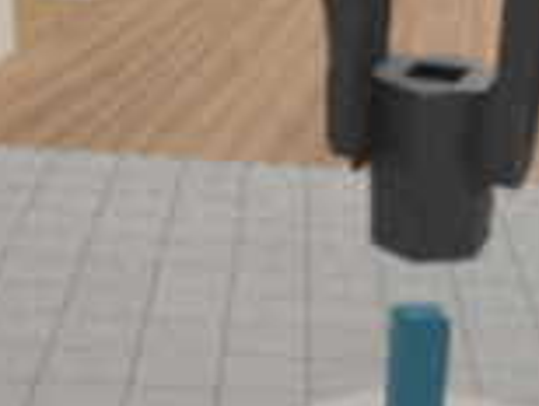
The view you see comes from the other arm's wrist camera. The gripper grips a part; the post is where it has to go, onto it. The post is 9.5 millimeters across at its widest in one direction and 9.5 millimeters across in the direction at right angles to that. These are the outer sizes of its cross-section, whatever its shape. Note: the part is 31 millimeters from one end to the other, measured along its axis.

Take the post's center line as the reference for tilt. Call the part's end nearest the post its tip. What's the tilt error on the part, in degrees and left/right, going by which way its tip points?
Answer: 2° right

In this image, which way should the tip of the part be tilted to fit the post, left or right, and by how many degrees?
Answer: Left, 2 degrees

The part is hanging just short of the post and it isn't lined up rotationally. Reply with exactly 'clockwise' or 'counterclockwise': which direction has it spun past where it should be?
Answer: clockwise

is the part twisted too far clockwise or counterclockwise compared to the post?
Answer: clockwise

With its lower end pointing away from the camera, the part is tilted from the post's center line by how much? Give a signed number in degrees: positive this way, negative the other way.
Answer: 5

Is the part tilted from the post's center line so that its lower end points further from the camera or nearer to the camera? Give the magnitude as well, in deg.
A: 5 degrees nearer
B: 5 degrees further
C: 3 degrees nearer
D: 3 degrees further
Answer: B
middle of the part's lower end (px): (430, 240)
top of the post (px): (421, 310)
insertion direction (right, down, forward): [-0.11, 0.88, 0.46]
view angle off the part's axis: 66 degrees
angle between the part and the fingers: 4 degrees
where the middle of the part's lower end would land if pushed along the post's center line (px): (425, 315)
